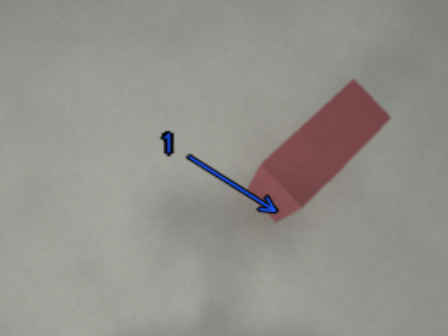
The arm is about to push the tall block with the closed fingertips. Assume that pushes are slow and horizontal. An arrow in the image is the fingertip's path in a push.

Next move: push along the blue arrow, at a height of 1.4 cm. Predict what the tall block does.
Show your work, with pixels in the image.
The push goes from (189, 157) to (274, 210).
In the image, it goes mostly right.
The center of mass is at (311, 158). Projected to the push's height, it's at (303, 166).
The push's line passes below the center of mass.
Pushing right, below the center of mass, turns it counterclockwise.
Answer: It slides, and turns counterclockwise by about 30° (seen from above).
